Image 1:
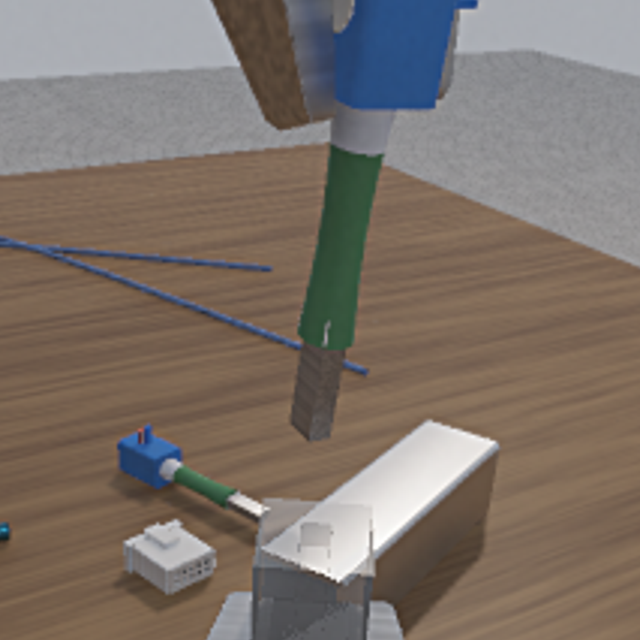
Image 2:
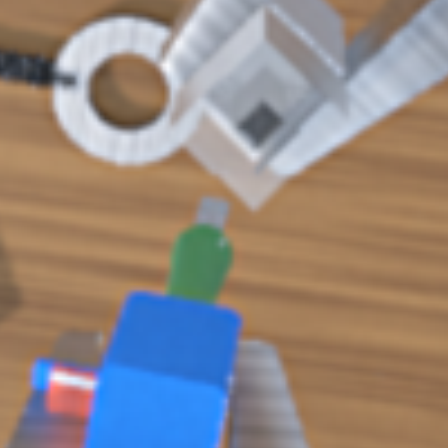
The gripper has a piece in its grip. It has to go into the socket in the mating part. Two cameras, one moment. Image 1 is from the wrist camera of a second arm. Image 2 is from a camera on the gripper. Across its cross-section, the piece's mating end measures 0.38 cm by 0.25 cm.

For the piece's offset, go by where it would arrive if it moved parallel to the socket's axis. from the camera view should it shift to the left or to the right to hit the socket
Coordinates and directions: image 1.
to the right
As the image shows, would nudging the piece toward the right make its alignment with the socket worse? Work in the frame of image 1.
No
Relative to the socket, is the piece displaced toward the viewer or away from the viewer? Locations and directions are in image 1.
Away from the viewer
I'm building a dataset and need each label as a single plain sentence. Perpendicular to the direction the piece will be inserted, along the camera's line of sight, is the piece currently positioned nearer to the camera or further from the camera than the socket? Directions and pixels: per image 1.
It is positioned further from the camera.
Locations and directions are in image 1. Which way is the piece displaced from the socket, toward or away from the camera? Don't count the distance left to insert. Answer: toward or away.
away
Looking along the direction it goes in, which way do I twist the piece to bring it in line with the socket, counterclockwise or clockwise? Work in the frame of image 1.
Twist it 34.1° clockwise.
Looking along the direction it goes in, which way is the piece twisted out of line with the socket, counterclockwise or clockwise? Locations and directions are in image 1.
It's twisted 34.1° counterclockwise out of line.
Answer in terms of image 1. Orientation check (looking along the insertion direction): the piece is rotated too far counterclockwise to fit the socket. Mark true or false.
True
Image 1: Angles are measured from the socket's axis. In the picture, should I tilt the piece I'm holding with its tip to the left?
No
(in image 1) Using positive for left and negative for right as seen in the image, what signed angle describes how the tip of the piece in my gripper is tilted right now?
5.1°
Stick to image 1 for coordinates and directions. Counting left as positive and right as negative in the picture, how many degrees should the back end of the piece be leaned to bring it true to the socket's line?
5.1°
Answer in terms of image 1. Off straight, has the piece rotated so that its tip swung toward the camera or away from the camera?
Away from the camera
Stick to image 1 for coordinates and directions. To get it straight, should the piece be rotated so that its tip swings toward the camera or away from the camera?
Toward the camera
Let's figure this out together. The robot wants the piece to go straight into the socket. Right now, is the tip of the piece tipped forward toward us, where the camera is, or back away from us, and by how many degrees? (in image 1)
Back away from us, 2.0 degrees.
